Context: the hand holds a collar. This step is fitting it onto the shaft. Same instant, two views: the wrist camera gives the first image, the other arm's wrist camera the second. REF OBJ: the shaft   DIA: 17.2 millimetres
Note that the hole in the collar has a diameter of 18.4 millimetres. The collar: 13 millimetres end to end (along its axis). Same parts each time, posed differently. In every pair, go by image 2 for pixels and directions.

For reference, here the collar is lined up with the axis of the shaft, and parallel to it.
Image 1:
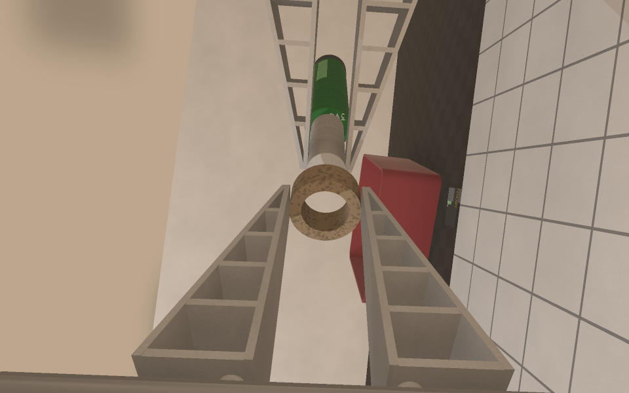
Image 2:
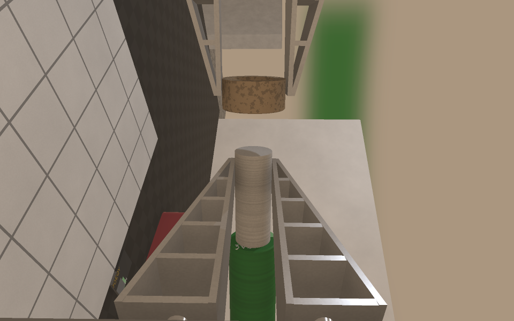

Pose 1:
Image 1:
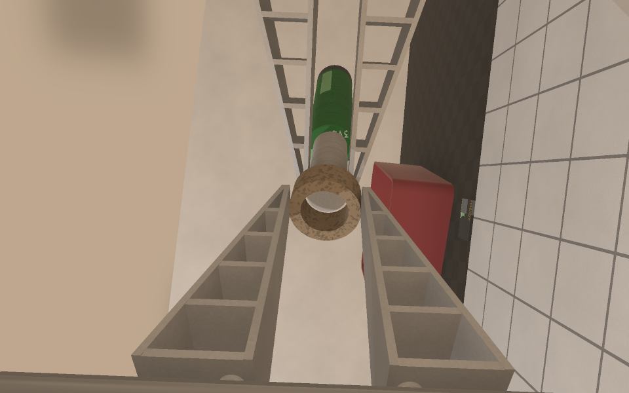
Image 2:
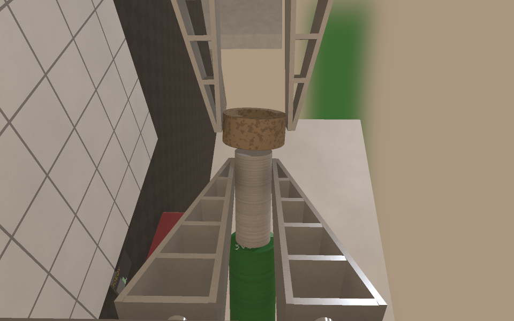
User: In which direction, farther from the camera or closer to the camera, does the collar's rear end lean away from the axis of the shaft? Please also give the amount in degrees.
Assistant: farther, 0.1 degrees

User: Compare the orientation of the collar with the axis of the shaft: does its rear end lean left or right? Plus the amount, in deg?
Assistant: right, 2.3 degrees
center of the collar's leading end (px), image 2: [253, 141]

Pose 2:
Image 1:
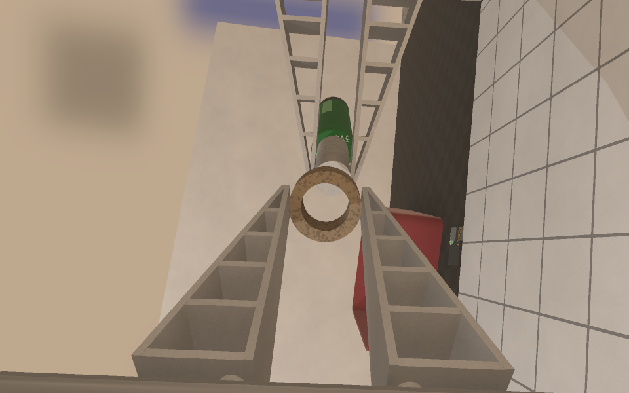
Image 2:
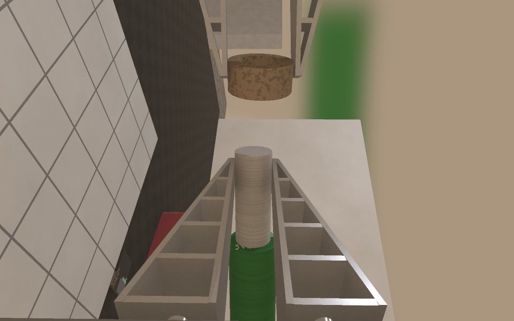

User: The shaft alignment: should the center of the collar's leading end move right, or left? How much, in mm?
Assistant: left, 3 mm

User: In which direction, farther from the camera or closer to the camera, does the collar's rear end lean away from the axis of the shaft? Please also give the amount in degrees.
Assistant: closer, 10.2 degrees

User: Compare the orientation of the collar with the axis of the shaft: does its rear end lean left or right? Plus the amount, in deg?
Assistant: right, 1.0 degrees
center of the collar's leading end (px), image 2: [259, 90]
